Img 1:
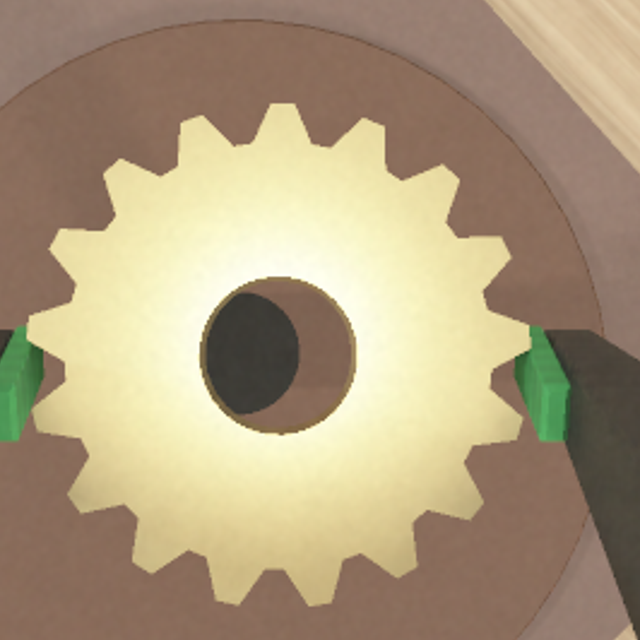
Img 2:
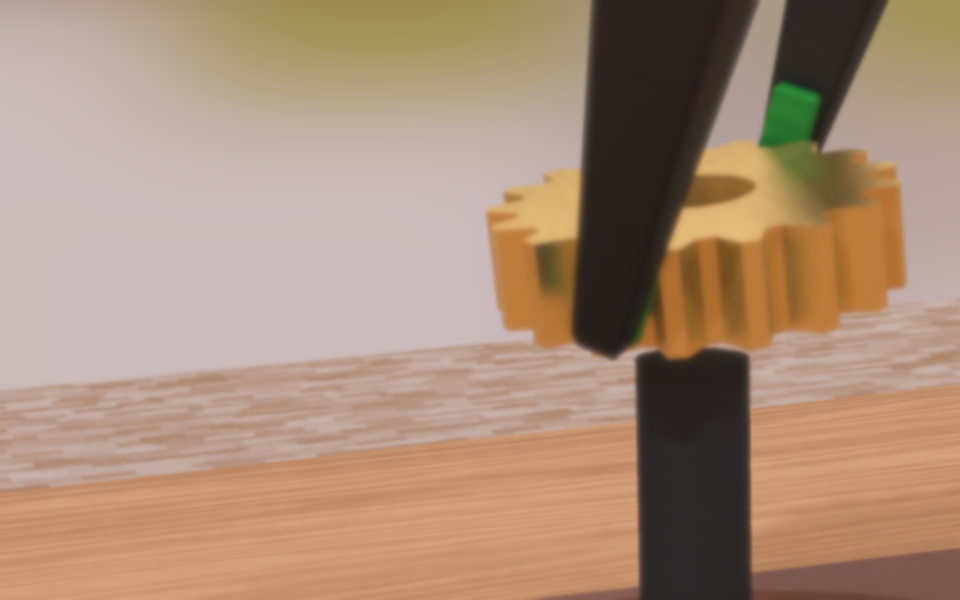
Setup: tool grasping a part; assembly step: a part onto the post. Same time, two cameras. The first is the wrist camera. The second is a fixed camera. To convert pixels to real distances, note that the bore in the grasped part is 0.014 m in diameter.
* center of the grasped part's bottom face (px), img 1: (278, 354)
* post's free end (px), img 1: (239, 353)
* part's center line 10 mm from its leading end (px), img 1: (278, 355)
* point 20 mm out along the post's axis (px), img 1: (270, 359)
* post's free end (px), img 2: (692, 357)
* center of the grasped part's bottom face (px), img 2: (700, 290)
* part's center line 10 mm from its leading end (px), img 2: (691, 202)
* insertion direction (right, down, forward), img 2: [0.03, 0.99, 0.16]
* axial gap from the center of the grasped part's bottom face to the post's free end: 7.0 mm
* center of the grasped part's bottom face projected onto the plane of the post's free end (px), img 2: (700, 353)
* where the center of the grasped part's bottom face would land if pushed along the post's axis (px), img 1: (267, 352)
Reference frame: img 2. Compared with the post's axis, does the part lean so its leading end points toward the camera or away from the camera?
away
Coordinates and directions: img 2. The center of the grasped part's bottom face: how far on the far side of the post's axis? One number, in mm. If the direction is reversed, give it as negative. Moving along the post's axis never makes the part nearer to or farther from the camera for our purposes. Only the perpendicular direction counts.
2.7
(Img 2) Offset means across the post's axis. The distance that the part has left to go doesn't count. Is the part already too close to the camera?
No
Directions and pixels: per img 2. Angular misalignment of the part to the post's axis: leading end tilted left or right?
right
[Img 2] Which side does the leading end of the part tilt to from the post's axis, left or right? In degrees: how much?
4° right
